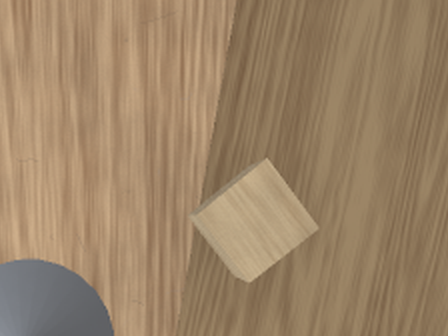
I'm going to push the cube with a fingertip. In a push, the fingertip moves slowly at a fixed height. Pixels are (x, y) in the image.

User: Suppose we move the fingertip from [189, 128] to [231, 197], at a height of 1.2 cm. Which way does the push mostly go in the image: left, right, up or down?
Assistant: down

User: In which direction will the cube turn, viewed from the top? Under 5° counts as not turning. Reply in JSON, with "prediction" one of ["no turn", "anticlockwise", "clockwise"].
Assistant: {"prediction": "no turn"}
